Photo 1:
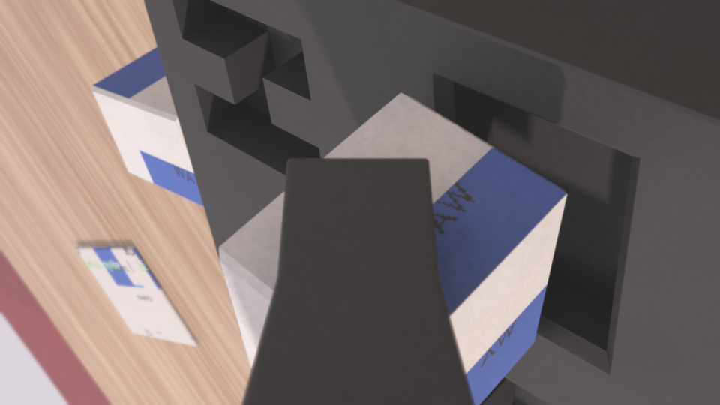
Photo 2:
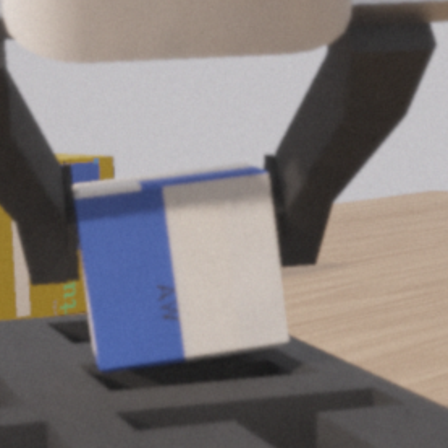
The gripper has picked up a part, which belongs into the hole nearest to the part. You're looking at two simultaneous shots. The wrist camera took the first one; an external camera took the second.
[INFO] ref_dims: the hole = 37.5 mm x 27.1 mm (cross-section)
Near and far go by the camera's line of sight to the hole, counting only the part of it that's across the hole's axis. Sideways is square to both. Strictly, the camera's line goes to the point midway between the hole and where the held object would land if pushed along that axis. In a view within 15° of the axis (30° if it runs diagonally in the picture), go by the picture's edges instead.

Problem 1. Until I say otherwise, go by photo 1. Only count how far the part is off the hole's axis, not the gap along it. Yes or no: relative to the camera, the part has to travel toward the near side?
Yes
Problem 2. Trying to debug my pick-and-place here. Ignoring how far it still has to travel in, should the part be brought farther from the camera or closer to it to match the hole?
Closer
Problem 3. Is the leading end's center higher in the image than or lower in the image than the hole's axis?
higher
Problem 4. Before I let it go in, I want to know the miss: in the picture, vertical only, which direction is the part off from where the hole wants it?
Up
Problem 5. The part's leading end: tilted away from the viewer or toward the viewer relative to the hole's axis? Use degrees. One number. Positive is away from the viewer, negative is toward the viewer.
-5
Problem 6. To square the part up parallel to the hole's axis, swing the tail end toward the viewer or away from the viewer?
toward
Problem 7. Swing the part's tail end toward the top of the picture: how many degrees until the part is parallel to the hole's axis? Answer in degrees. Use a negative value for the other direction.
2
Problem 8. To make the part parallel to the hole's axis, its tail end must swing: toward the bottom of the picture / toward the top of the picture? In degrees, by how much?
up, 2°
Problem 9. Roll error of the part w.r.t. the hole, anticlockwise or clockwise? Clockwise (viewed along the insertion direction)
clockwise
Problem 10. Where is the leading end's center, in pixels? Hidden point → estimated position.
(476, 221)
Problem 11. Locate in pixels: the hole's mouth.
(524, 229)
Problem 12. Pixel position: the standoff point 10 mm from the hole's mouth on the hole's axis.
(482, 271)
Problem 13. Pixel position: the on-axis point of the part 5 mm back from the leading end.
(454, 243)
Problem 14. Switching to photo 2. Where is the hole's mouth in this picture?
(197, 368)
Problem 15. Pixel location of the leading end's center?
(189, 349)
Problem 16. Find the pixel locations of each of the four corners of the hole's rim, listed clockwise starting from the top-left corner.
(89, 365), (267, 350), (309, 371), (118, 388)
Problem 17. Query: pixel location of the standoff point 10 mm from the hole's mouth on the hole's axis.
(195, 318)
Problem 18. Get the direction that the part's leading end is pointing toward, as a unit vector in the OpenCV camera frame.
[0.11, 0.98, 0.16]
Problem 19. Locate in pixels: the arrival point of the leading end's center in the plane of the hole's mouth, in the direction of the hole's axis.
(189, 363)
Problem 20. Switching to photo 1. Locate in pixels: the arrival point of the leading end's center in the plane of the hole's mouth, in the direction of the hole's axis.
(487, 210)
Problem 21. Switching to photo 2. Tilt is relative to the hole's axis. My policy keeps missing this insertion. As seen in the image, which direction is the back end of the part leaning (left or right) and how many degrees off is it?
Left, 5 degrees
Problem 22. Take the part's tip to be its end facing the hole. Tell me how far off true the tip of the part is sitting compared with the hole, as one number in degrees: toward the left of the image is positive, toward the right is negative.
-5°
